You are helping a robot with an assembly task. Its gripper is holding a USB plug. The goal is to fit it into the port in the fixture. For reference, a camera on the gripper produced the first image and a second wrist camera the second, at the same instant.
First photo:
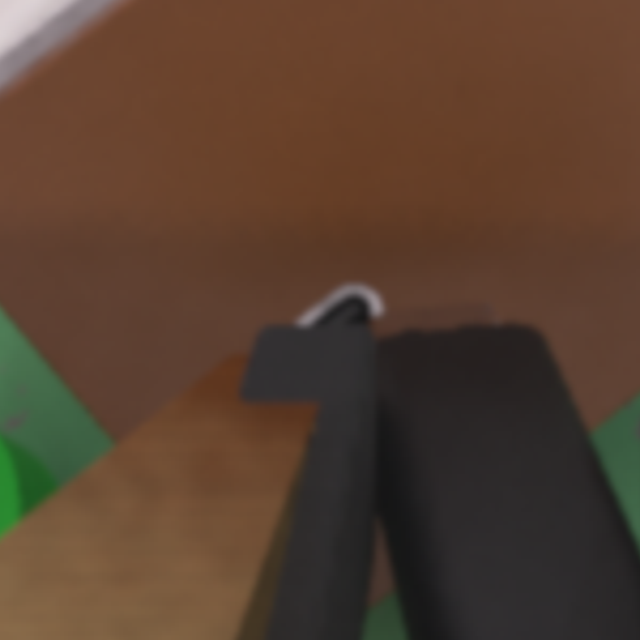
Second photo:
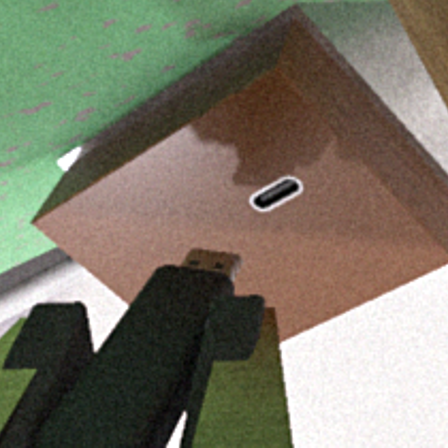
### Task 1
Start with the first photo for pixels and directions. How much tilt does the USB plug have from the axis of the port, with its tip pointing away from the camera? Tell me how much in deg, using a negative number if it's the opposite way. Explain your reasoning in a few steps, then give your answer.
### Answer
Tip at (432, 321)
20 mm back along its center line: (496, 513)
If it were straight, that would be at (461, 446)
The difference has a component of 75.9 px further from the camera
At about 18.38 px/mm, that's 75.9 / 18.38 = 4.1 mm
Its rear end leans asin(4.1 / 20) = 12° that way, so its tip points nearer to the camera
Answer: -12
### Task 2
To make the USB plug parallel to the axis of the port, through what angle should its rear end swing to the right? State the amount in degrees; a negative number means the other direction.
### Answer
-4
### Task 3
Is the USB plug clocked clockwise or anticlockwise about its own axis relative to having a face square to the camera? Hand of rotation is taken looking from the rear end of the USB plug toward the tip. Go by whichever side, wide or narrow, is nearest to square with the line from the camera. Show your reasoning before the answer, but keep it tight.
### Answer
Across its tip, its midline runs from (369, 327) to (495, 316)
Square to the camera, that would run from (371, 344) to (492, 299)
So it's rolled about 17° clockwise
Answer: Clockwise
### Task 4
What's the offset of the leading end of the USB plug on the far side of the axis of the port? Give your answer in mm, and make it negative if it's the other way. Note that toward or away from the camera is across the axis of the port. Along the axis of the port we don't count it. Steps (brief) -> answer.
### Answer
The first photo: tip at (432, 321), port at (320, 339)
The second photo: tip at (216, 257), port at (276, 193)
Let g be the gap along the axis, d the offset away from the first photo's camera, and s the offset to the right in the first photo
s ≈ 7.5 mm
In the first photo it looks -0.6 mm out along the axis: 0.33 g + 0.94 d - 0.09 s = -0.6
In the second photo it looks 10.4 mm out along the axis: 0.72 g - 0.64 d + 0.27 s = 10.4
Solving: g = 8.9 mm, d = -3.1 mm
Answer: -3.1
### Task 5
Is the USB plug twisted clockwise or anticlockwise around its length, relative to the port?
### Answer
Clockwise
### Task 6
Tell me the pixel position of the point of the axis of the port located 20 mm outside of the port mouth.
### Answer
(324, 457)
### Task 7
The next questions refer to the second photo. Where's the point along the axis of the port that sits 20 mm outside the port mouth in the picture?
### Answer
(242, 309)
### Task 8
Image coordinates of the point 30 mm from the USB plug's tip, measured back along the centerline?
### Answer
(101, 445)
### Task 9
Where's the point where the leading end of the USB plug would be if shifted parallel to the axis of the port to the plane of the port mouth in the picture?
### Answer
(233, 210)
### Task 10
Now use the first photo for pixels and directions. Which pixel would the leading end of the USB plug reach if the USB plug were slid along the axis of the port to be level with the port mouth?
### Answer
(422, 279)
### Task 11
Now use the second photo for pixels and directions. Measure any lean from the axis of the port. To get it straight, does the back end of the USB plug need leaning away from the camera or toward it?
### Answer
Away from the camera
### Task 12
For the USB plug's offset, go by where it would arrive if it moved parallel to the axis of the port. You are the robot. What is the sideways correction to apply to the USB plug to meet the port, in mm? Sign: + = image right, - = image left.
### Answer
+5.5 mm
